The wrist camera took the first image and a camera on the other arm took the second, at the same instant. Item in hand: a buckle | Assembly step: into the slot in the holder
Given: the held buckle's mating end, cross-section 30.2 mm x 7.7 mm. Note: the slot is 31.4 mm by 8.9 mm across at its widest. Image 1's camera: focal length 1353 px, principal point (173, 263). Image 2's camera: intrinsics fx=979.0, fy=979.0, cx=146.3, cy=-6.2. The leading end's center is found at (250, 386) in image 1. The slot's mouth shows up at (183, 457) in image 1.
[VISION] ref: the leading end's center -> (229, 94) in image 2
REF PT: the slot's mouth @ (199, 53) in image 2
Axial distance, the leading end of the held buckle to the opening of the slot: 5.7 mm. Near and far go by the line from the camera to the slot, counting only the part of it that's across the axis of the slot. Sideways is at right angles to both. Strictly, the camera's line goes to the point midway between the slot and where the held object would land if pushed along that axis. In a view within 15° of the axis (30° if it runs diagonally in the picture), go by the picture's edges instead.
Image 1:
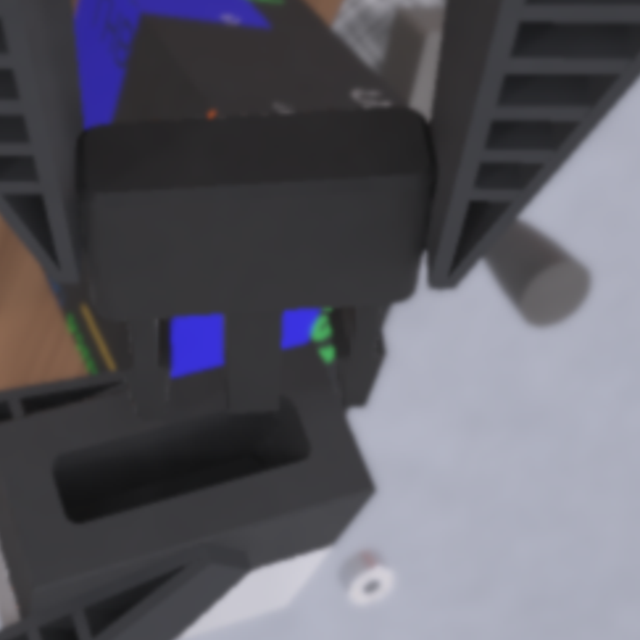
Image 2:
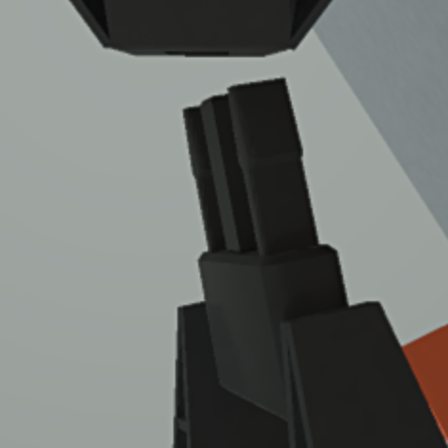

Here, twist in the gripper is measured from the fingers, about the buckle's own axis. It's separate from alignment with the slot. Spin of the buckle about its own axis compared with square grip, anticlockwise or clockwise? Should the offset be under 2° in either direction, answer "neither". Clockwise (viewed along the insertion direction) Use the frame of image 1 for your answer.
Anticlockwise

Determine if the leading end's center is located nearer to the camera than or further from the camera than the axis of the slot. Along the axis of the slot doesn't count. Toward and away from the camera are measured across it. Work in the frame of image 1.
Further

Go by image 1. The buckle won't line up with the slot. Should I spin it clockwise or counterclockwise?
Spin it 16° counterclockwise.

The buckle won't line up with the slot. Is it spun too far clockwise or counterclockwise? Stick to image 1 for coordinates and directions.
It's spun 16° too far clockwise.

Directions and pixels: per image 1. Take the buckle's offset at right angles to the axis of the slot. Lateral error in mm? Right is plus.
4.2 mm

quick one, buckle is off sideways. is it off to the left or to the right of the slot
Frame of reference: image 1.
to the right

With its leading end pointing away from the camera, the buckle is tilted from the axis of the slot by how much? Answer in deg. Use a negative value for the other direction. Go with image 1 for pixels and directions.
-4
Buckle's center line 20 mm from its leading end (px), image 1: (252, 288)
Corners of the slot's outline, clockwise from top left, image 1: (46, 457), (289, 392), (315, 457), (68, 527)
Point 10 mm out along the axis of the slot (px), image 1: (194, 426)
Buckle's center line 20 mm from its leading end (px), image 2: (256, 233)
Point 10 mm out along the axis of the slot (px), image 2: (199, 127)
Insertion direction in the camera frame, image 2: [0.01, -1.00, 0.08]
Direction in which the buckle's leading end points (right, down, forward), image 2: [-0.17, -0.96, 0.20]
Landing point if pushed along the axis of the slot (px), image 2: (229, 55)
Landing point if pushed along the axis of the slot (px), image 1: (242, 405)

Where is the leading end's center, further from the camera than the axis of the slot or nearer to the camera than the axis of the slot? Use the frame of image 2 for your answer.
Further
